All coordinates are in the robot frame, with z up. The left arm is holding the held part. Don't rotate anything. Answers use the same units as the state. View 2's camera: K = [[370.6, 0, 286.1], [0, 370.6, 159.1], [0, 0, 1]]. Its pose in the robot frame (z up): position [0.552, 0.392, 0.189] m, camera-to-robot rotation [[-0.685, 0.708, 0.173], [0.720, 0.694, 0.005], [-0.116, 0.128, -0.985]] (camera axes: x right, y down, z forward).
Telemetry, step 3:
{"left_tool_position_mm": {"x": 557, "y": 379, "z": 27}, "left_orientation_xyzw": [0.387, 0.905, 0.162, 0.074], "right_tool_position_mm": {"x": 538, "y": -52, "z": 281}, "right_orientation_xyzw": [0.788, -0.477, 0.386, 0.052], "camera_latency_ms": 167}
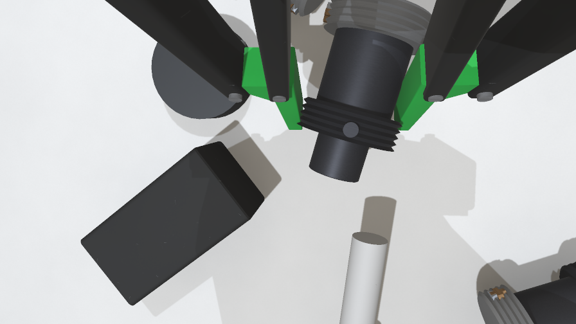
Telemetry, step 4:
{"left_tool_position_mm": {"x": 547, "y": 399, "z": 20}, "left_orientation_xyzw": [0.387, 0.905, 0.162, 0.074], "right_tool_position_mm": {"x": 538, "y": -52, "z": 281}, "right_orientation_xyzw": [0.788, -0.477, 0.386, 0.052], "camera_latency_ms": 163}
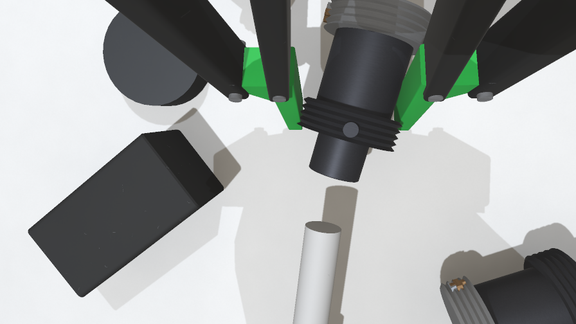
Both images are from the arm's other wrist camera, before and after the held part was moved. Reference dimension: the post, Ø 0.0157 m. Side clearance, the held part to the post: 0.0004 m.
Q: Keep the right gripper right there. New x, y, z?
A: {"x": 538, "y": -52, "z": 281}
